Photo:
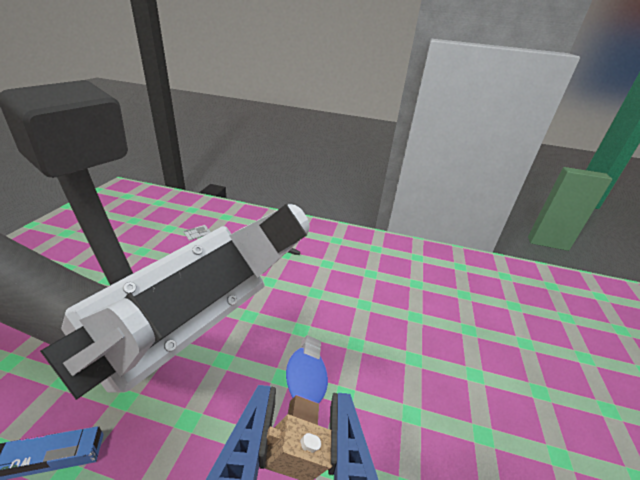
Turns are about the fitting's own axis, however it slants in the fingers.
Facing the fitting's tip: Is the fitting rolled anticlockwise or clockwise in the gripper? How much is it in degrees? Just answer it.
anticlockwise, 24.5 degrees
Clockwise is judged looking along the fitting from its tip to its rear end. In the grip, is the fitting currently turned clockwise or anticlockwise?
anticlockwise
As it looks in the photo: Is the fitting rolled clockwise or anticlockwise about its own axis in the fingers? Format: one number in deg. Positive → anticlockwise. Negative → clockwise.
-24.5
